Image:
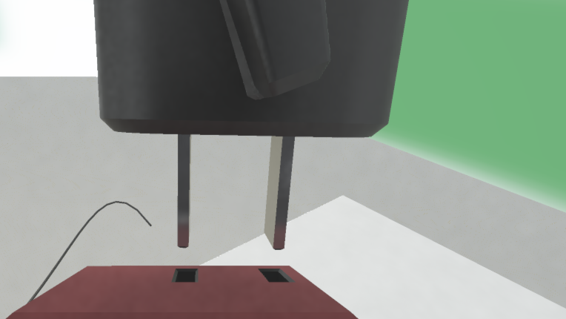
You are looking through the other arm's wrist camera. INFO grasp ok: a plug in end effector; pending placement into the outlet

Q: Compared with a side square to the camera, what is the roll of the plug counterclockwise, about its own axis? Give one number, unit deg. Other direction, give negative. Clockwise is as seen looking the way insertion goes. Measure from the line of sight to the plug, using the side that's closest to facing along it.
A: 5.9

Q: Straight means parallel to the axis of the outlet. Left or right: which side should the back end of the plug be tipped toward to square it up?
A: Left

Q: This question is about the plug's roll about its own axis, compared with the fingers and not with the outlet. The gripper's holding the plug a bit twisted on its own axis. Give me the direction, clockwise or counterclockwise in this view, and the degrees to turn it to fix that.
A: Counterclockwise, 9.8°

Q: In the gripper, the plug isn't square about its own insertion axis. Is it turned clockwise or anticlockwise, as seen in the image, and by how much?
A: clockwise, 9.8°

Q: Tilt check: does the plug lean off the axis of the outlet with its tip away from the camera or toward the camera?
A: Away

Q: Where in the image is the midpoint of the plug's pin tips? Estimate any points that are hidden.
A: x=228, y=241

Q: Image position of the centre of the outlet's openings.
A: x=230, y=274

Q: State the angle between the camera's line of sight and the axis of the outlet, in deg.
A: 76.7

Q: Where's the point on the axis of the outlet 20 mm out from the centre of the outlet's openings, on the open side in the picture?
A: x=230, y=133

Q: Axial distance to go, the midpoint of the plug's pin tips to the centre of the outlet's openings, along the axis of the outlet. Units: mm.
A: 4.8 mm

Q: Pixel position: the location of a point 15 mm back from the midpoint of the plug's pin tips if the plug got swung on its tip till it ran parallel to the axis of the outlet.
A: x=228, y=135

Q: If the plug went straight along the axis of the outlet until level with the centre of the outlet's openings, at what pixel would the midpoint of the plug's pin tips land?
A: x=228, y=274
